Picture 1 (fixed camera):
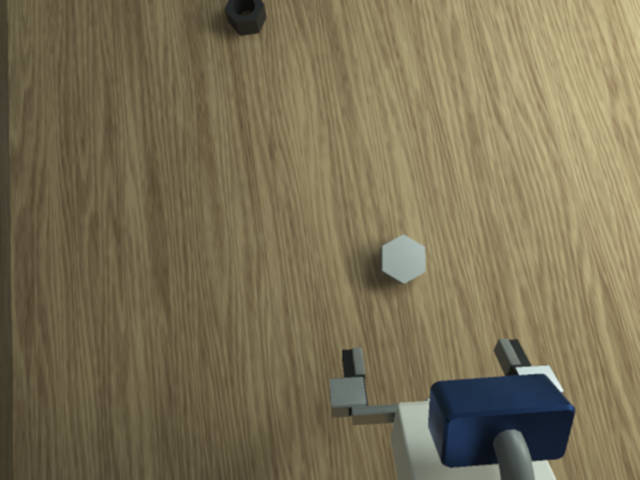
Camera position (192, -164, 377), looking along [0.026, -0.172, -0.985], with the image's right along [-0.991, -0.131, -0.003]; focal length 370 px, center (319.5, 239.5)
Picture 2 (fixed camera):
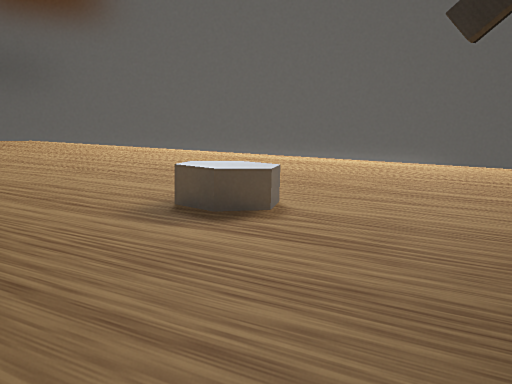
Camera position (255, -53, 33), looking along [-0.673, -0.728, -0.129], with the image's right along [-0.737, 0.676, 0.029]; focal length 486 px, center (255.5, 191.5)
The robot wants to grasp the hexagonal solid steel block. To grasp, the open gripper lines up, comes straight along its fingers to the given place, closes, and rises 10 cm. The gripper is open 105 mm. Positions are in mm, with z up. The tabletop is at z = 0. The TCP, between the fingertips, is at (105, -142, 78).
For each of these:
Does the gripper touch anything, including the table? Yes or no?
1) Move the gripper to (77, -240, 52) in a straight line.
No
